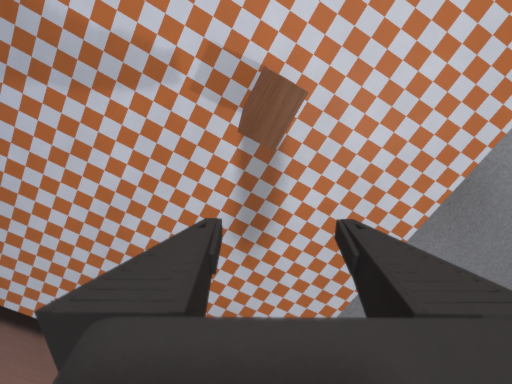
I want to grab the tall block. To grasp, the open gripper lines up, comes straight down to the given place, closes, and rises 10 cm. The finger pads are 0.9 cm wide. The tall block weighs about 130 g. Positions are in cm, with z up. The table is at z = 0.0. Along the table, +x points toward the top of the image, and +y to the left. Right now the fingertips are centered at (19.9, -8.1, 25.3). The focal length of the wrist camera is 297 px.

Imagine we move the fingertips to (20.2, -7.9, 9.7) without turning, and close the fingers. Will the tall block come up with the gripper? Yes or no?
No

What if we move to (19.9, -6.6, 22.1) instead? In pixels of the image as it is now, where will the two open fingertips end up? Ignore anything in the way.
(198, 195) and (290, 195)

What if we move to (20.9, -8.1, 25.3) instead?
(221, 206) and (337, 207)

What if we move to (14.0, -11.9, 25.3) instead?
(303, 329) and (398, 329)

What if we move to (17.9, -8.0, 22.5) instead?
(227, 232) and (316, 233)

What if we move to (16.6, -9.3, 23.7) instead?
(252, 268) and (344, 268)

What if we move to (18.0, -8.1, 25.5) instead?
(224, 268) and (331, 268)

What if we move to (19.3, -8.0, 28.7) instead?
(210, 299) and (357, 300)
